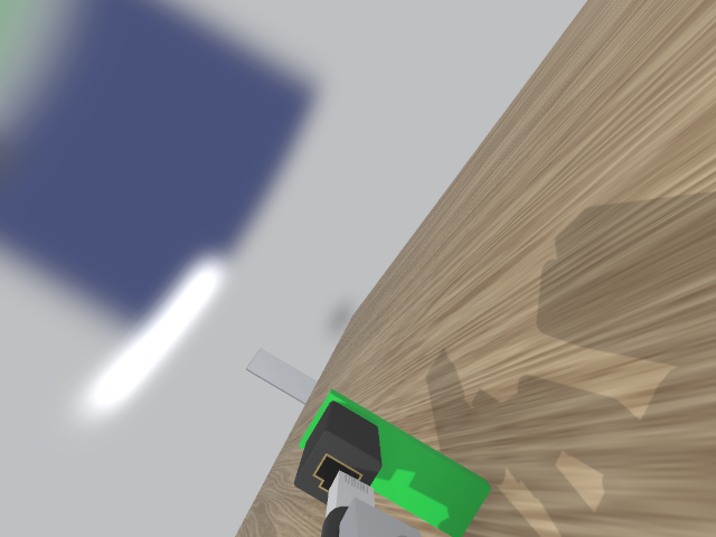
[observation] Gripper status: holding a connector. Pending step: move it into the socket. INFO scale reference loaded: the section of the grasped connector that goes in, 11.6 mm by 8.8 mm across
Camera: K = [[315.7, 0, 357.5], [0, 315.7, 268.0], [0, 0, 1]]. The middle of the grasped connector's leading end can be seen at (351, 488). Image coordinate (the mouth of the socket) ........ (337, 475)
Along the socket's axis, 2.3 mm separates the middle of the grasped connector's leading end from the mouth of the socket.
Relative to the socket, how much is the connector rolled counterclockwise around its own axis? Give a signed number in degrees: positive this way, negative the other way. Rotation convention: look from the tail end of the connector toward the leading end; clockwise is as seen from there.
+3

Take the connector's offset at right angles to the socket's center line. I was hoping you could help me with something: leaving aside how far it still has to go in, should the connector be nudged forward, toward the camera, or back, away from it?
forward

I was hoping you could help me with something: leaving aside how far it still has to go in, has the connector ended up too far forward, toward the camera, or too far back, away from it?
back
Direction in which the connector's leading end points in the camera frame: [0.00, 0.00, 1.00]
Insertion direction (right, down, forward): [0.01, -0.03, 1.00]
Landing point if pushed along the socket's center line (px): (351, 483)
